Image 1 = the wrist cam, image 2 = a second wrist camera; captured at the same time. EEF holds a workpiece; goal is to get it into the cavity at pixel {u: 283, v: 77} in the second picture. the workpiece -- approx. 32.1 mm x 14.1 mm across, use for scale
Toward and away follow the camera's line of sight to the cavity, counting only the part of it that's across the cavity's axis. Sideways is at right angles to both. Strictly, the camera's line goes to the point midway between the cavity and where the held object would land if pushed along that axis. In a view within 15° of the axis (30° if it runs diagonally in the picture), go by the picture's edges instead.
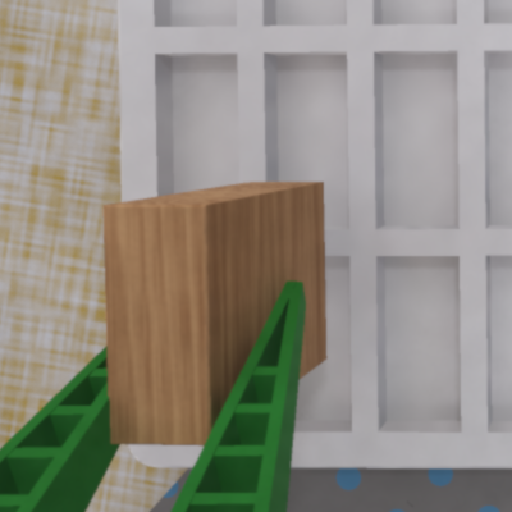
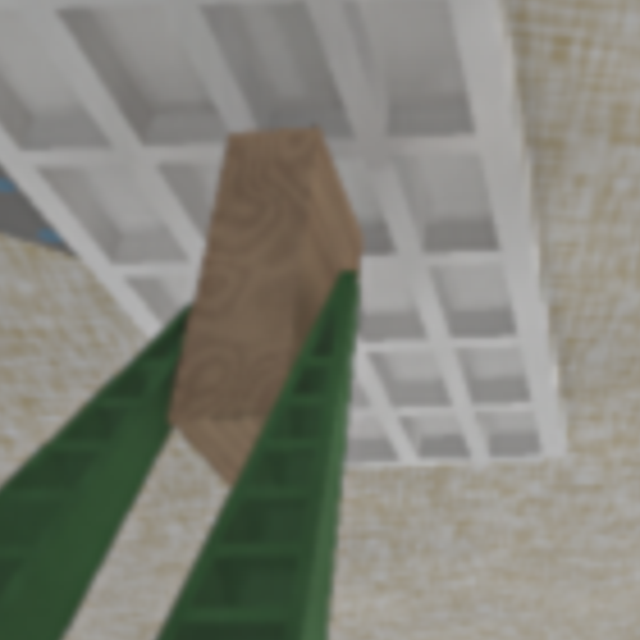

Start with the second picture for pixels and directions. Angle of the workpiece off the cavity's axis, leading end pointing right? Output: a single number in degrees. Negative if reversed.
-2

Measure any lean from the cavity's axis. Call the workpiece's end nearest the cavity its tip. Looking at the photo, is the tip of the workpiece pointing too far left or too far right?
It's pointing too far left.

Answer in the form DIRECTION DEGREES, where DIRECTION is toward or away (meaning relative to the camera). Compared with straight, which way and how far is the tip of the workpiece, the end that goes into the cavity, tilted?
away 2

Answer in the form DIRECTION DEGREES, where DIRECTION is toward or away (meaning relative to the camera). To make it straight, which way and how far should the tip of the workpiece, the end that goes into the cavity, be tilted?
toward 2

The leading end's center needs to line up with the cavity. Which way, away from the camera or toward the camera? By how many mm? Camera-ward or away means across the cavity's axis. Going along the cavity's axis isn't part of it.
14.6 mm toward

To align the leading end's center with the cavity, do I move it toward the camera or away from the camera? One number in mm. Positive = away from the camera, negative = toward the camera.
-14.6
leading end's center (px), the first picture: (287, 270)
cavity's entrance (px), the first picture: (309, 344)
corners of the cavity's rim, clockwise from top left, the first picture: (266, 256), (349, 256), (352, 432), (269, 432)
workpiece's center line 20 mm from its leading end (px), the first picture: (241, 289)
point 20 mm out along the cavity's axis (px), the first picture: (274, 370)
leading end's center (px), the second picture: (301, 187)
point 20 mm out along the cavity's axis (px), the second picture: (260, 177)
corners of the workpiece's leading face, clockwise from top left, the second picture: (228, 131), (320, 125), (364, 236), (285, 242)
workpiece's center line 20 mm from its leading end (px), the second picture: (286, 291)
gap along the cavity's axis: 10.9 mm
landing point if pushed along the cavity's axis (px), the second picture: (311, 136)
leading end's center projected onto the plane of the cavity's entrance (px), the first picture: (305, 262)
